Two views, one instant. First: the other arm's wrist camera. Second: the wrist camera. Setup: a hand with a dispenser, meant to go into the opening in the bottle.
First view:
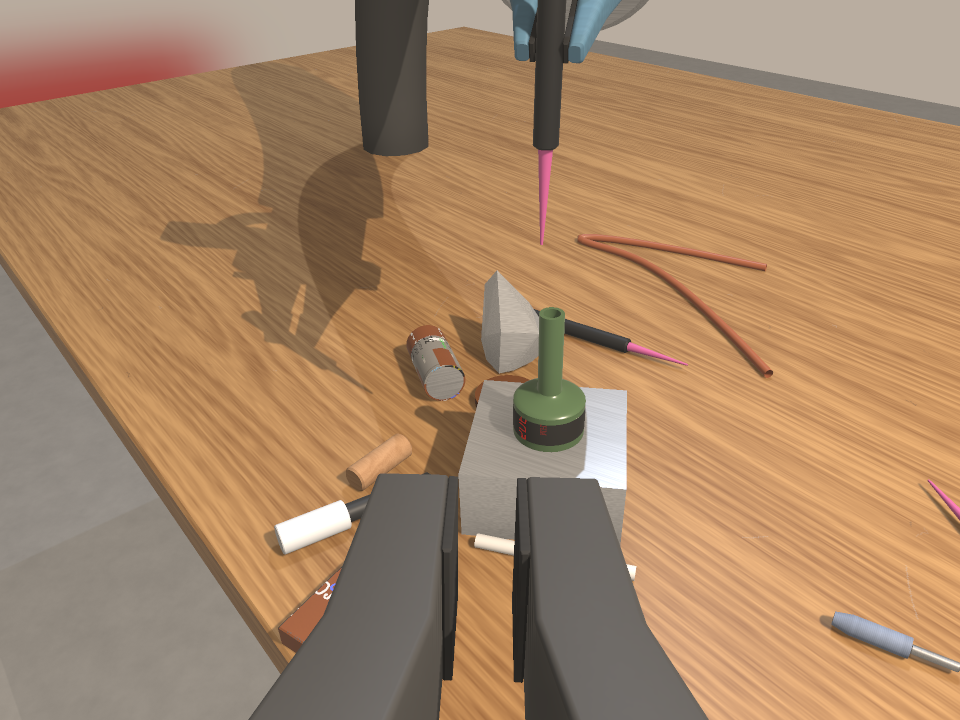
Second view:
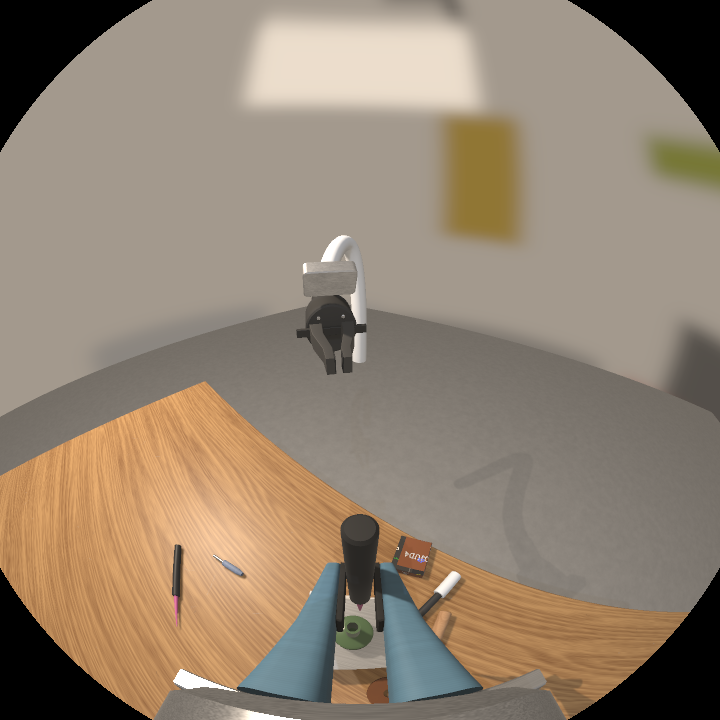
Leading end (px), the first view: x=541, y=244
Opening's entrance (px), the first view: x=552, y=313
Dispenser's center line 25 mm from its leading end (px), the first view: x=543, y=187
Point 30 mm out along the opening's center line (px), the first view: x=554, y=252
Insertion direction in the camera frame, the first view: [0.02, 0.84, 0.55]
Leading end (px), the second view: x=360, y=610
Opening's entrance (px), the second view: x=352, y=626
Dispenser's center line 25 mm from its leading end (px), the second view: x=360, y=602
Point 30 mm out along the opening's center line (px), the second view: x=352, y=622
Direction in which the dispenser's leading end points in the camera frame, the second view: [0.00, 0.91, 0.40]
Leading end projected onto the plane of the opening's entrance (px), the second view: x=359, y=618
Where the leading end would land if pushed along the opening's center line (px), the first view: x=539, y=320
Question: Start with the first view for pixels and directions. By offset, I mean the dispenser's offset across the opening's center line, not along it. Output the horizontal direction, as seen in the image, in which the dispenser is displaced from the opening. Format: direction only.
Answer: left
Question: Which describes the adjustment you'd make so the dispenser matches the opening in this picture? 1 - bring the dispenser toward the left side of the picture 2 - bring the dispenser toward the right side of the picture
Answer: 2
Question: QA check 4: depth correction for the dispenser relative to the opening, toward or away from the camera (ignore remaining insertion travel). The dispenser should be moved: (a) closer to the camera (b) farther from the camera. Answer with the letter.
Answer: b
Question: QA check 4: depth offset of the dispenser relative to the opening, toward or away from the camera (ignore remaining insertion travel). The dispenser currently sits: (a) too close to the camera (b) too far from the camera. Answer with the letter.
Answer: a
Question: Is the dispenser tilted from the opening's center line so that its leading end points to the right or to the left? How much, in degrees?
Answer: 1 degree left
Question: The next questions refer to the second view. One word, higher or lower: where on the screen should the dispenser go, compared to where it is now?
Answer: lower
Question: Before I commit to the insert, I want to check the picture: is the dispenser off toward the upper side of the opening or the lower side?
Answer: It's off toward the upper side in the picture.
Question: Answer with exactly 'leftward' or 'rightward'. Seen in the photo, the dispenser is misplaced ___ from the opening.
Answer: rightward
